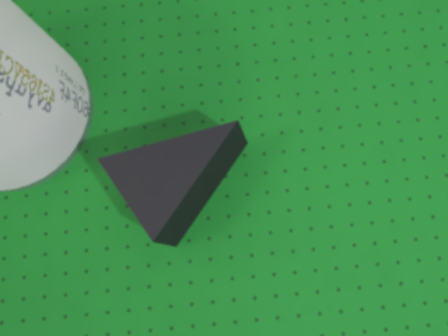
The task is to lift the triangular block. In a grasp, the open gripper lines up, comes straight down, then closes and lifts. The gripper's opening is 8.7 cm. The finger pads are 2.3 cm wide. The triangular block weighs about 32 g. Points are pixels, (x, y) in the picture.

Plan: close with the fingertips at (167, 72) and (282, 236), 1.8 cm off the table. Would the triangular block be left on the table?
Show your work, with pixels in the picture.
Way in: clear.
The fingers overlap it by 1.8 cm from their tips.
Width at the pads: 1.7 cm
Once gripped, the pads press on it about 20° from head-on.
Weight: about 32 g
Center of mass: (174, 180), 2.2 cm horizontally from the middle of where it's gripped
The pads can hold that.
Answer: No
